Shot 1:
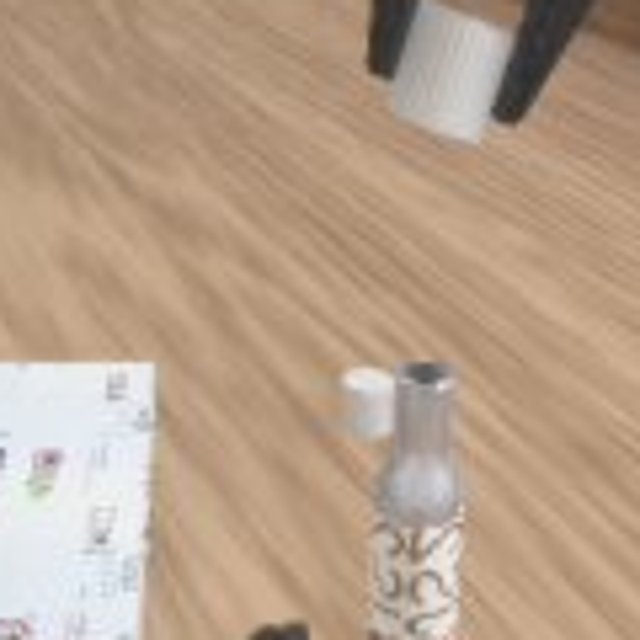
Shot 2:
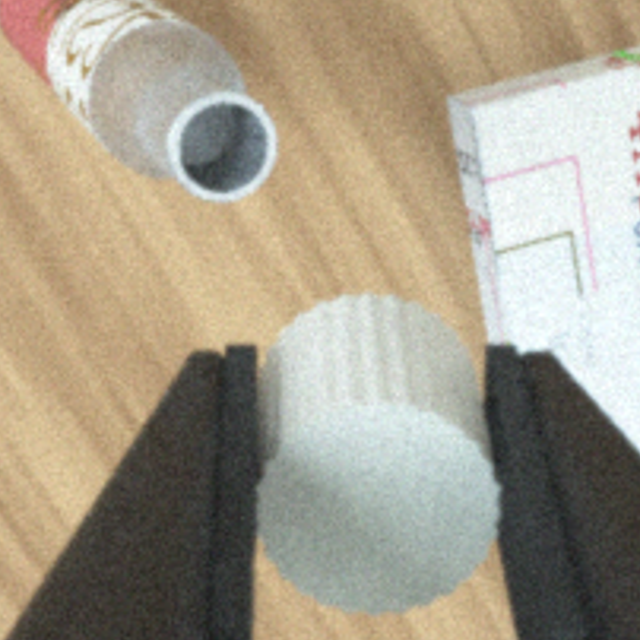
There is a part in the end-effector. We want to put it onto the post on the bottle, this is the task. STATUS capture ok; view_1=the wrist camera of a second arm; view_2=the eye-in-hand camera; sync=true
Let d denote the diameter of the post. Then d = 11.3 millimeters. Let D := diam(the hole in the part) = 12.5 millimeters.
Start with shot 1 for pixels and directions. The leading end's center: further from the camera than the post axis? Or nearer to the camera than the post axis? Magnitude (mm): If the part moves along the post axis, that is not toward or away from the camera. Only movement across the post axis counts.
11 mm further

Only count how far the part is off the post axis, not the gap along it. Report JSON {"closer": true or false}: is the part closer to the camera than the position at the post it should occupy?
{"closer": false}

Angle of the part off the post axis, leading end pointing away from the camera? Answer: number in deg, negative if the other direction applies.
-8

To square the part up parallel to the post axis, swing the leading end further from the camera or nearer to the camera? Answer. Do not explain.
Further

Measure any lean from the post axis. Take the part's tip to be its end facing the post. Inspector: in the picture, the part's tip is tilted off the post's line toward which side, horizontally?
Left

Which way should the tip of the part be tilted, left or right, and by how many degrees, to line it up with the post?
Right, 16 degrees

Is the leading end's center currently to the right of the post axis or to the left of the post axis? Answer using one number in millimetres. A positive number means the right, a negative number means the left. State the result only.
-1

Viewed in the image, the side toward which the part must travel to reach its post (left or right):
Right
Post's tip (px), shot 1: (424, 372)
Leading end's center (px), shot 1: (433, 123)
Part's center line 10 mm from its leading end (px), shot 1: (452, 66)
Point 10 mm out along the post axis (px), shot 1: (427, 322)
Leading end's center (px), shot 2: (367, 392)
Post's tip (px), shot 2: (223, 147)
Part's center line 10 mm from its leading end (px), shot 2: (372, 454)
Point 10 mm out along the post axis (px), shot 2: (249, 169)
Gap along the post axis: 42 mm
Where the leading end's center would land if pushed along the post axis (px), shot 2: (236, 257)
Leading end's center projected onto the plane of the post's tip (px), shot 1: (422, 346)
